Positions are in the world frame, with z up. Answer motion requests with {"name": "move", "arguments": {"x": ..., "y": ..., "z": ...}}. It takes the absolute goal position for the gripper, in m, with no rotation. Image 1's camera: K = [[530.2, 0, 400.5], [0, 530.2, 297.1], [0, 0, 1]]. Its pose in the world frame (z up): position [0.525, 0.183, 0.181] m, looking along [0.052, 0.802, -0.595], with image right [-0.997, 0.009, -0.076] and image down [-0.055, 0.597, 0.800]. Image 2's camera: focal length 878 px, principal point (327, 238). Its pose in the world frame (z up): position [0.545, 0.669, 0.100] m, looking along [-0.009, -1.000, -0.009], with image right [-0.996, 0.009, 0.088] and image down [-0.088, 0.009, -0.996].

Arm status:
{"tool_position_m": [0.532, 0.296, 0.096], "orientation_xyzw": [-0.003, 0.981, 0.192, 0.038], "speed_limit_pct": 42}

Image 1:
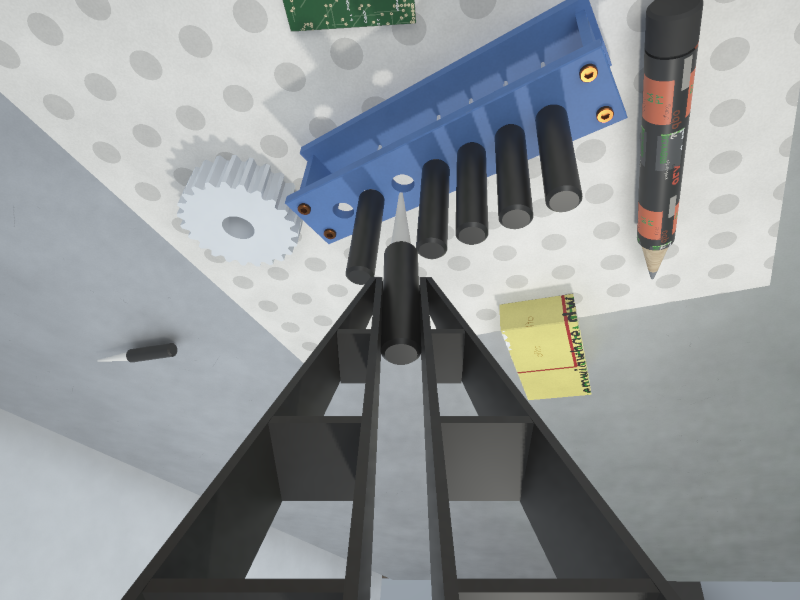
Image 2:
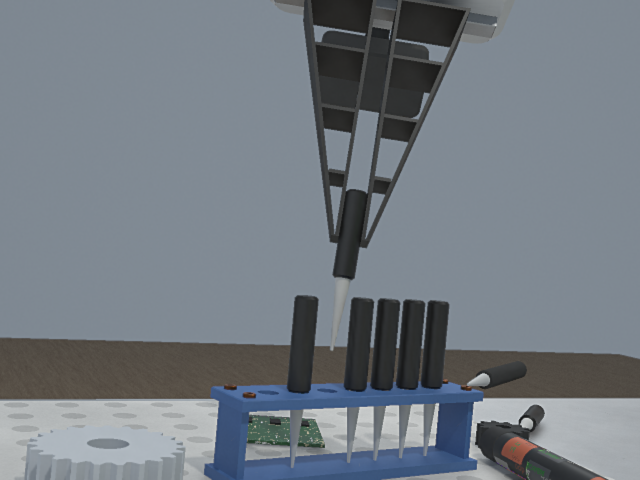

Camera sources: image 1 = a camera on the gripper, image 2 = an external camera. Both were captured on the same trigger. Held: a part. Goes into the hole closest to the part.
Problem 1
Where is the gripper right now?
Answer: [0.532, 0.296, 0.096]
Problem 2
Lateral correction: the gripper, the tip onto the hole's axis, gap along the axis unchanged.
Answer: {"name": "move", "arguments": {"x": 0.533, "y": 0.305, "z": 0.096}}
